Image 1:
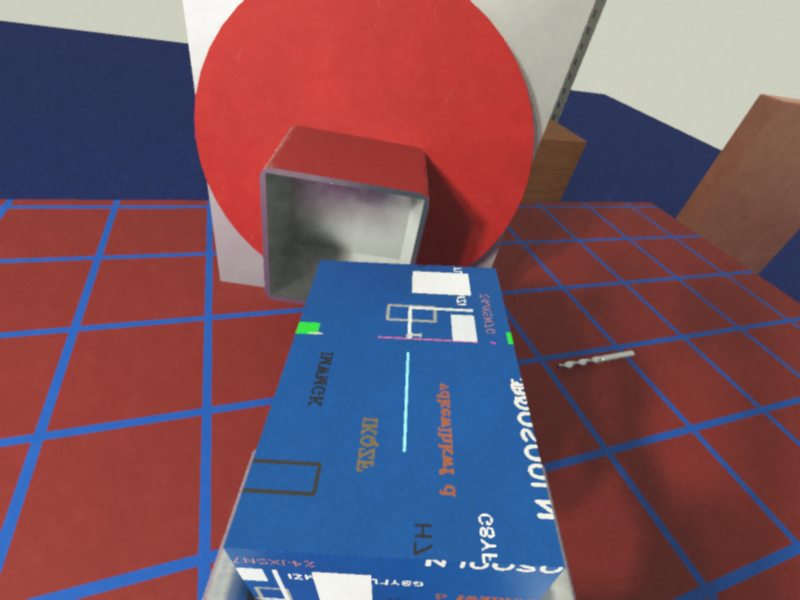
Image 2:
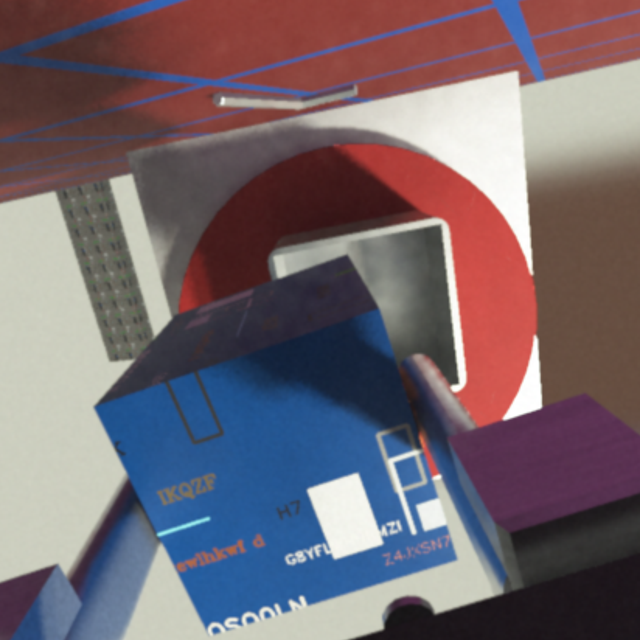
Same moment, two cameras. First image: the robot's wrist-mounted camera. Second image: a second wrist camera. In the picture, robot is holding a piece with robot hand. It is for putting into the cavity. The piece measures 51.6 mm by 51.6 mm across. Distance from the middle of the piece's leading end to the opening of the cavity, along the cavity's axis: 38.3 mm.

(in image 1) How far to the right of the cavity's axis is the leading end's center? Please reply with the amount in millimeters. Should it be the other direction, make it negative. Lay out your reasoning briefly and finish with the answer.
Leading end at (404, 327), cavity at (340, 252)
Gap along the axis ≈ 38.3 mm
Pushed straight in, it lands at (405, 261)
Its miss has a component of 65.9 px to the right
Scale that way ≈ 2.5 px/mm
Offset = 65.9 / 2.5 = 26.4 mm
Answer: 26.4

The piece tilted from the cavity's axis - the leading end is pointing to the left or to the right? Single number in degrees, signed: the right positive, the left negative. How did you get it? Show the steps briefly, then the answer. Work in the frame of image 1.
Leading end at (404, 327)
50 mm back along its center line: (397, 470)
If it were straight, that would be at (402, 471)
The difference has a component of 5.3 px to the left
At about 4.12 px/mm, that's 5.3 / 4.12 = 1.3 mm
Its rear end leans asin(1.3 / 50) = 1° that way, so its leading end points to the right
Answer: 1

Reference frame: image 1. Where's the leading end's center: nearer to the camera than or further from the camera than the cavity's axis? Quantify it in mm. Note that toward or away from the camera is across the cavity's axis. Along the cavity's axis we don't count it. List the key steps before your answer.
Image 1: leading end at (404, 327), cavity at (340, 252)
Image 2: leading end at (291, 368), cavity at (370, 323)
Let g be the gap along the axis, d the offset away from image 1's camera, and s the offset to the right in image 1
s ≈ 26.4 mm
In image 1 it looks 19.4 mm out along the axis: 0.57 g + 0.81 d - 0.11 s = 19.4
In image 2 it looks 4.7 mm out along the axis: 0.23 g - 0.96 d - 0.13 s = 4.7
Solving: g = 38.2 mm, d = 0.7 mm
Answer: 0.7 mm further

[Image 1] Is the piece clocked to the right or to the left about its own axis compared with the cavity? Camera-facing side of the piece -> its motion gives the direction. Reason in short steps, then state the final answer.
Across its leading end, its midline runs from (327, 323) to (482, 331)
Matched to the cavity, that would run from (327, 315) to (479, 339)
So it's rolled about 8° to the left
Answer: Left
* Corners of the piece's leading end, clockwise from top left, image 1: (320, 259), (495, 268), (471, 381), (333, 374)
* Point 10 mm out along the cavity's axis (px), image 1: (336, 266)
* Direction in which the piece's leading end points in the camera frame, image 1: [0.04, -0.64, 0.77]
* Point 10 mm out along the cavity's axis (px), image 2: (372, 329)
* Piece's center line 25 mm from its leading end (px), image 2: (290, 395)
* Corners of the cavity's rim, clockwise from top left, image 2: (273, 256), (441, 223), (460, 384), (306, 412)
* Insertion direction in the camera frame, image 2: [-0.01, -0.36, 0.93]
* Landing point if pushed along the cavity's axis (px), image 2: (295, 337)

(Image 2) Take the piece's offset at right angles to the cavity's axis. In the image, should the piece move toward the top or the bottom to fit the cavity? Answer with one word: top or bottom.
top
